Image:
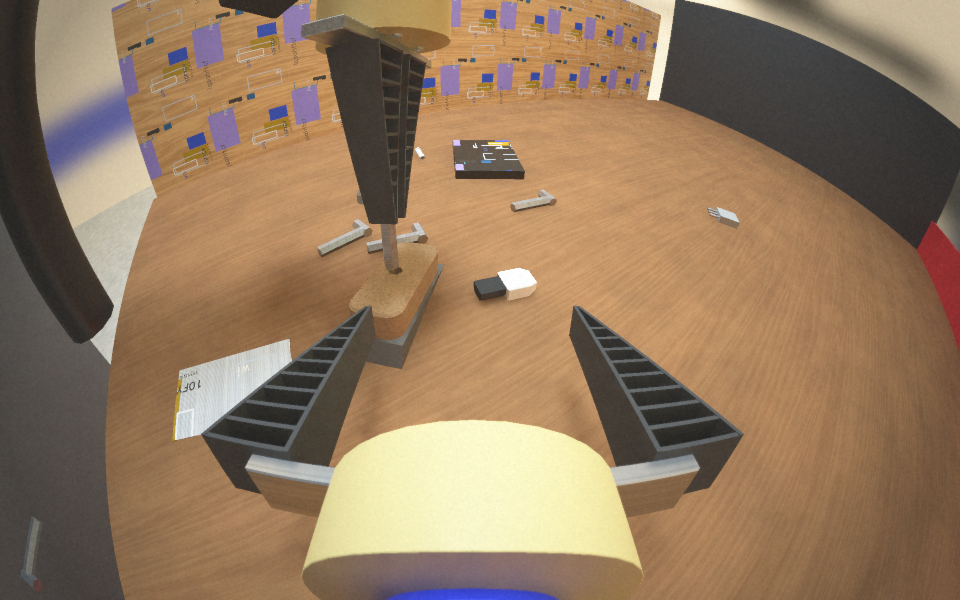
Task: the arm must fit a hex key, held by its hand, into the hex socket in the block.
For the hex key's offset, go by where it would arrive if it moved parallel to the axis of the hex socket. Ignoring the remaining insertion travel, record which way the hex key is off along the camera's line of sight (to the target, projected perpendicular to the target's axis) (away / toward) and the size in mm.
Toward, 5 mm

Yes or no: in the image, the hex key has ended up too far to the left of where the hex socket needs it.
Yes

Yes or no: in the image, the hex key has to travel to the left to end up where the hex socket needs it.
No
